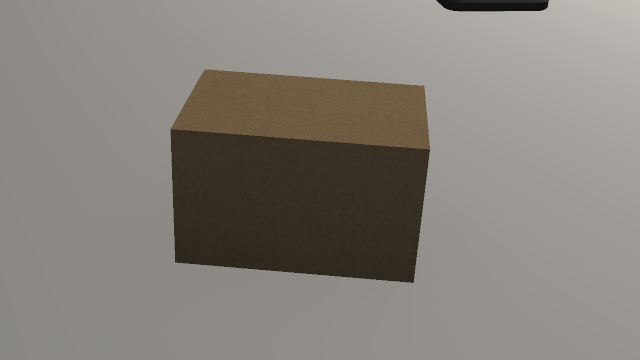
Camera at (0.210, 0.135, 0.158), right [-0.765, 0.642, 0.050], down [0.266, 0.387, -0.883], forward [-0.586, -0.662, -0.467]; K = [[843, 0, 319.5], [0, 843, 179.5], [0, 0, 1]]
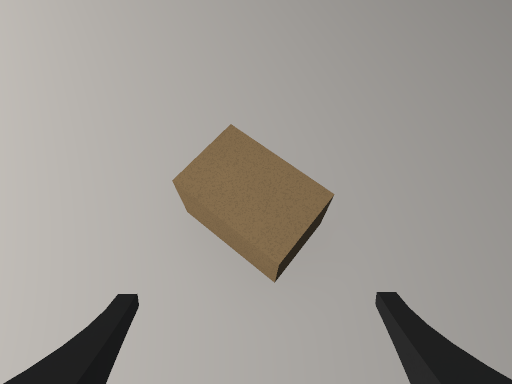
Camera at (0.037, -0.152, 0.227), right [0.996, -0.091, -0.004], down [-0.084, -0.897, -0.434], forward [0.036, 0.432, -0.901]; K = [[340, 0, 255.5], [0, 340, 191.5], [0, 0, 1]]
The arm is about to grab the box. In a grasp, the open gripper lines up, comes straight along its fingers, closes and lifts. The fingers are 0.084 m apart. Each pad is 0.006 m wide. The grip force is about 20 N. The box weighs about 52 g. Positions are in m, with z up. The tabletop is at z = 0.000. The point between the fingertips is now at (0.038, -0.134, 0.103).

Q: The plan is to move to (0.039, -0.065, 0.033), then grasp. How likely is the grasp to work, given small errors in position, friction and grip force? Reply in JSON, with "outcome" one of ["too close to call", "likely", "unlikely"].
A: {"outcome": "unlikely"}

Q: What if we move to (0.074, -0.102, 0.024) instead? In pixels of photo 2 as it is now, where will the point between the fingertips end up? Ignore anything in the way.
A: (310, 258)

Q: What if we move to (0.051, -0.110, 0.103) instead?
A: (285, 231)

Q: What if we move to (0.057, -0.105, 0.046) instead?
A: (287, 255)

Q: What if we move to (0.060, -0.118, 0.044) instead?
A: (295, 280)

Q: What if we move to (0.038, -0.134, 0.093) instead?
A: (257, 302)

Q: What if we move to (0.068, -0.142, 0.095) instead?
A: (340, 316)

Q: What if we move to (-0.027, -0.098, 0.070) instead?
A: (114, 242)

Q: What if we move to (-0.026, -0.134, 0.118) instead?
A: (47, 310)
